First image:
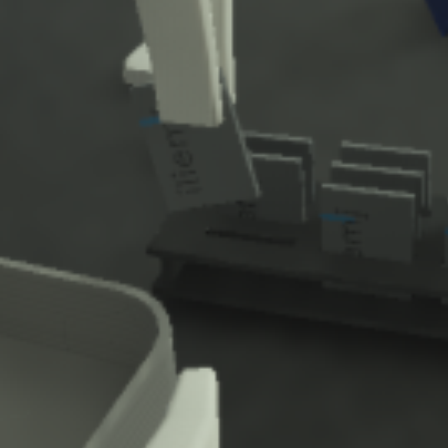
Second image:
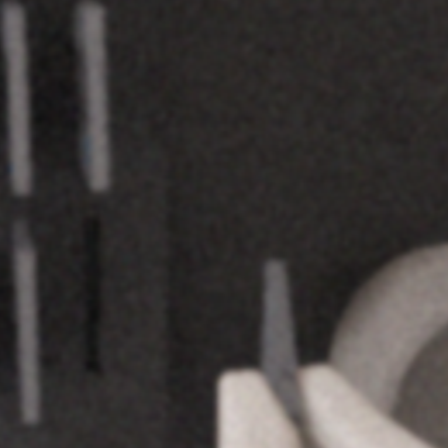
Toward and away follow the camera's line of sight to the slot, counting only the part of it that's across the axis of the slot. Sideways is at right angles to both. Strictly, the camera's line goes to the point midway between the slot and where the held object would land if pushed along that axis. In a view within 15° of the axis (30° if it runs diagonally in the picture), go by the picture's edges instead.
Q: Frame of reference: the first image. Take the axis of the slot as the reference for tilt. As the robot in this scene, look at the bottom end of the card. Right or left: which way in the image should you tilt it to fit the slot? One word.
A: left

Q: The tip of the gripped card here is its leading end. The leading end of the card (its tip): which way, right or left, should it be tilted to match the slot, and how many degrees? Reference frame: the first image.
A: Left, 12°

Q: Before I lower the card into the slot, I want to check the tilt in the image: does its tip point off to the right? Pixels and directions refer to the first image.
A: Yes

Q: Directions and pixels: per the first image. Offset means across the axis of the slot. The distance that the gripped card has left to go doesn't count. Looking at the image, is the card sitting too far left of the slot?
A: Yes

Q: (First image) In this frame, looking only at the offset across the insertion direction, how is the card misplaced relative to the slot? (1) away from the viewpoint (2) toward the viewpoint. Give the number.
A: 2

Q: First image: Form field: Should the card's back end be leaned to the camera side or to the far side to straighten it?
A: The back end should be leaned 15° to the camera side.

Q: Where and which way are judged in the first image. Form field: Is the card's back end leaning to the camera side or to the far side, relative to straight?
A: The back end leans 15° to the far side.
